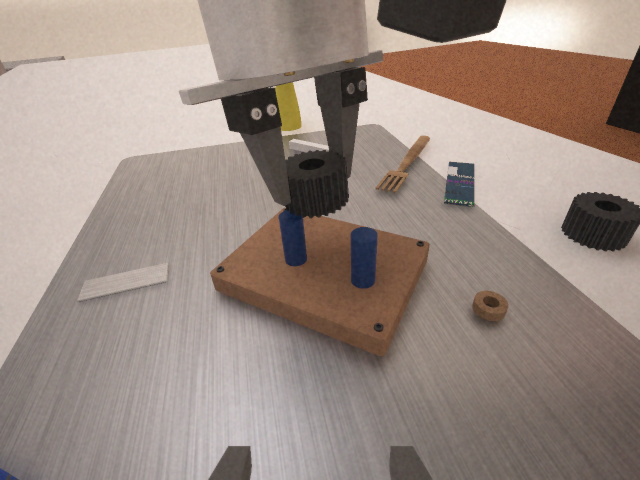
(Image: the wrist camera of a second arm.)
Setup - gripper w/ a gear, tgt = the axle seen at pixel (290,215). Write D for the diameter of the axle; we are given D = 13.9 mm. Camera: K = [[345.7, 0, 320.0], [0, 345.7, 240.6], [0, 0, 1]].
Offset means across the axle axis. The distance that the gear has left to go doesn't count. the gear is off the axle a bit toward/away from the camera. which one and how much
away, 13 mm
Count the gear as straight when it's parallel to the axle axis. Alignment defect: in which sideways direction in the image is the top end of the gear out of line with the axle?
Left
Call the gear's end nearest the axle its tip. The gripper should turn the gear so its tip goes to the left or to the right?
So the tip goes to the left.
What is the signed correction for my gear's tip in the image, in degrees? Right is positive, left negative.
-3°
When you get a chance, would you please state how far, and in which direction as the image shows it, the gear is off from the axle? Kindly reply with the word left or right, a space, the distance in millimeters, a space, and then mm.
right 16 mm
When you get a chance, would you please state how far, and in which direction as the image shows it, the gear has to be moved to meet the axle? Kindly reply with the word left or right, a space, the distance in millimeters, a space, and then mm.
left 16 mm
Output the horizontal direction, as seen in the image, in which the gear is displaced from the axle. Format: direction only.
right
